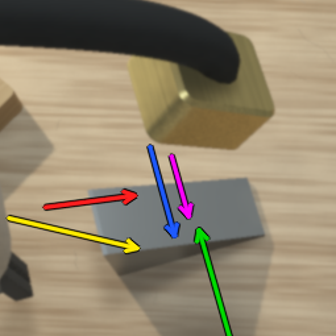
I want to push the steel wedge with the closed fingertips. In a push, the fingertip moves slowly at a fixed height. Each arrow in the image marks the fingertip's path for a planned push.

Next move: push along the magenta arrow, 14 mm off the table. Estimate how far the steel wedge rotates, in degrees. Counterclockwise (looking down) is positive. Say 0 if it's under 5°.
-35

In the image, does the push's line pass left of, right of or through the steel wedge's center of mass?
Right of it

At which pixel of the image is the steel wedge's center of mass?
(160, 224)

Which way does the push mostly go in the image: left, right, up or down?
down

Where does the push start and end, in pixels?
From (171, 156) to (188, 216)
